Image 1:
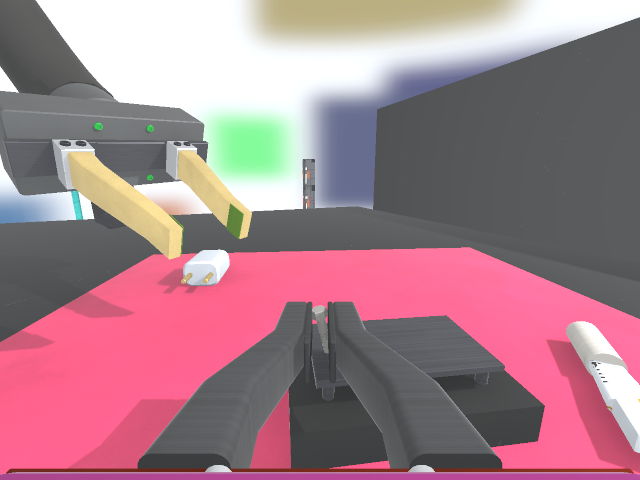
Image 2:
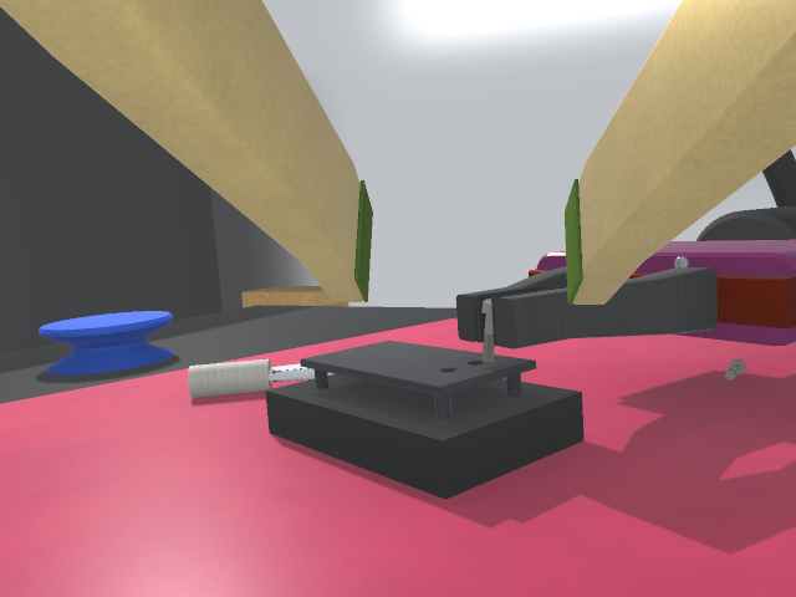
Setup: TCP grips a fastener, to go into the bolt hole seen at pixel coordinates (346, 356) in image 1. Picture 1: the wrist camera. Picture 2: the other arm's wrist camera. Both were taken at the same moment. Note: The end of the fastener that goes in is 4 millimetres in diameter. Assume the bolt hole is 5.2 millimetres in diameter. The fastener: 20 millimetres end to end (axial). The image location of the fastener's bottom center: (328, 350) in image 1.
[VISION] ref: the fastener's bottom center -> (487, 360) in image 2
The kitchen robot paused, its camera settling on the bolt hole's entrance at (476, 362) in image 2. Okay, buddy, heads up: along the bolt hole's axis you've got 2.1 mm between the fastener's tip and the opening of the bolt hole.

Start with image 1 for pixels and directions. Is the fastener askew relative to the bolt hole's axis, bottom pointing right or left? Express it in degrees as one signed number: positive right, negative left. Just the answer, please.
13
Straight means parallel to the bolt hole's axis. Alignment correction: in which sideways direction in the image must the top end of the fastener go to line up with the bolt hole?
Right
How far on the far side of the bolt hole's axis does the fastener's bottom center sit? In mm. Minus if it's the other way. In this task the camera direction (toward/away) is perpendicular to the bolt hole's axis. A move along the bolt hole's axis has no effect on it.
1
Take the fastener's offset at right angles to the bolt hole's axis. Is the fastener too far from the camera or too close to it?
Too far from the camera, by 1 mm.
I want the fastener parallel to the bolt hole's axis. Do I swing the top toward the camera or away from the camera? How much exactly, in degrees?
2° away
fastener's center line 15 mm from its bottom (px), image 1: (320, 320)
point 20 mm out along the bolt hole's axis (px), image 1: (347, 314)
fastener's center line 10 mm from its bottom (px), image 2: (490, 331)
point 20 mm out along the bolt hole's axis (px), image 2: (472, 304)
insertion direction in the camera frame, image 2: [0.07, 0.99, 0.11]
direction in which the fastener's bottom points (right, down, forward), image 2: [-0.06, 0.96, 0.28]
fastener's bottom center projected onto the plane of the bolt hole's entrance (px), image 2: (487, 366)
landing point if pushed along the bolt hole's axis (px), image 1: (328, 355)
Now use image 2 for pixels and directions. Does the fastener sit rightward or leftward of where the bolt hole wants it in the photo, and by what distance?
Rightward, 4 mm
